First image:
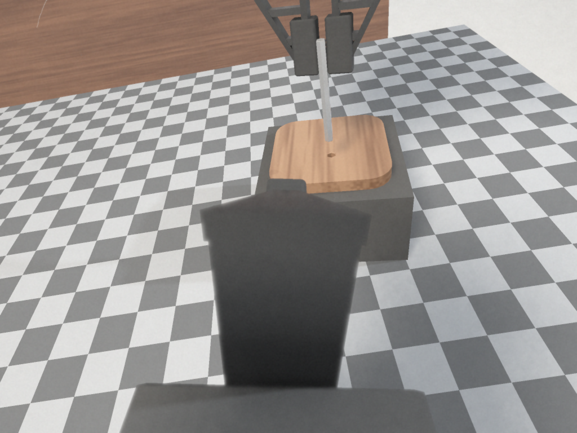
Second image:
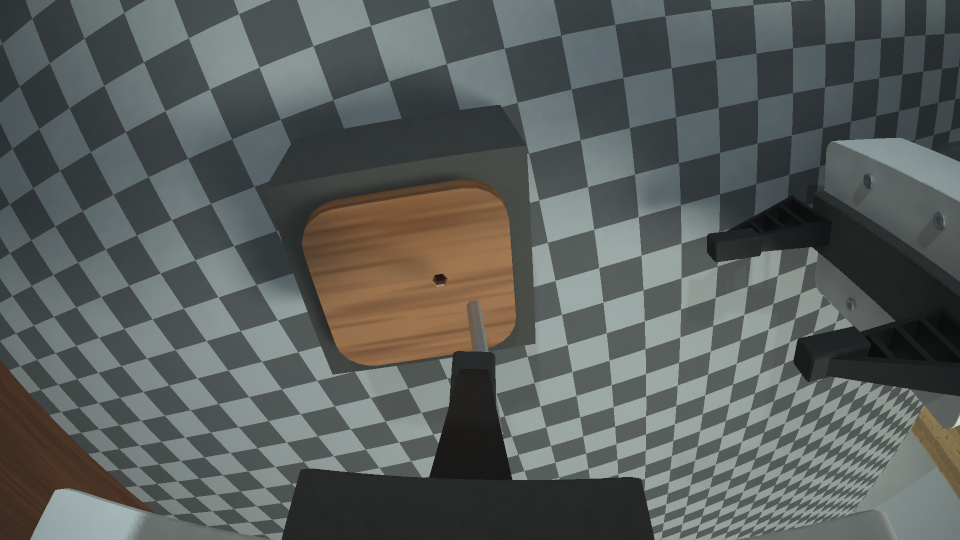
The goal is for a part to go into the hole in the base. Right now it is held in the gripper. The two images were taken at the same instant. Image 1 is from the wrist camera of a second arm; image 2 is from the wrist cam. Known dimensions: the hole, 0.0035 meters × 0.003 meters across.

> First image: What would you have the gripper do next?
Roll the part 7 degrees anticlockwise, as seen from its rear end. Move the part 6.8 mm away from the viewer. Then guide it straight in.
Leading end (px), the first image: (329, 140)
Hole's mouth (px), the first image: (331, 154)
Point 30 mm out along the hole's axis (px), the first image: (325, 84)
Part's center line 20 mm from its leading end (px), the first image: (324, 88)
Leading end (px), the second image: (473, 304)
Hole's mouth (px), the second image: (439, 280)
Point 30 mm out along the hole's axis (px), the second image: (450, 369)
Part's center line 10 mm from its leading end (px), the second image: (477, 334)
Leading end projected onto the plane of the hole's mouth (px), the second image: (467, 276)
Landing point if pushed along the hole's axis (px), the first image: (331, 164)
